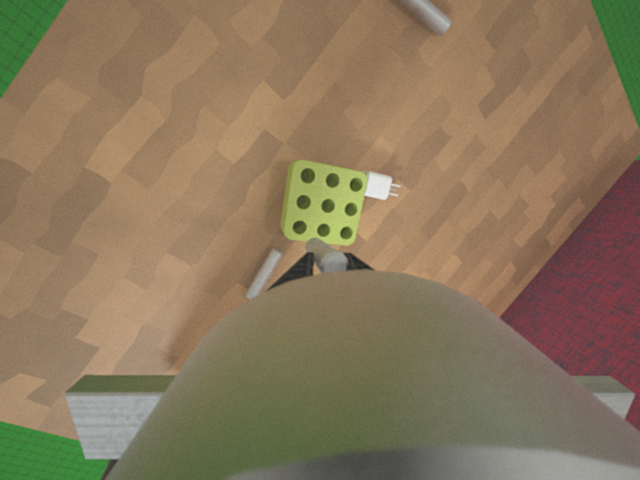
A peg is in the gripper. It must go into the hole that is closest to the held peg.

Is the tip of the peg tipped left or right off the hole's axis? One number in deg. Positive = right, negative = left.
+4

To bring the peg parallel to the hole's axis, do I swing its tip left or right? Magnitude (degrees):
left, 4°

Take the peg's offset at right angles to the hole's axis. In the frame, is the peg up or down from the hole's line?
It's up from the line in the frame.

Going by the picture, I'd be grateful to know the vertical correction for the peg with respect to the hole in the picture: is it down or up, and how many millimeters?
Down, 1.9 mm

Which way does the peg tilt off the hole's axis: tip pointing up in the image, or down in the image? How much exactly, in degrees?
down, 8°

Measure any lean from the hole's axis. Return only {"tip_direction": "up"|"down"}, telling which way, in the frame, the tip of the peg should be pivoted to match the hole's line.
{"tip_direction": "up"}

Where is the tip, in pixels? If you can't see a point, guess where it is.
[314, 246]

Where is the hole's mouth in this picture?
[299, 227]

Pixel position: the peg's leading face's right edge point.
[322, 246]

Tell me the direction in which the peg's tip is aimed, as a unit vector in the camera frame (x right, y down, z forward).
[-0.18, -0.12, 0.98]

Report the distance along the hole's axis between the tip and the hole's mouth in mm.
Hard to tell from this far: about 81 to 114 mm. A closer look would help.

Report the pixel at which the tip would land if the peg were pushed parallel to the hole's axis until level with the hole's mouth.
[297, 226]
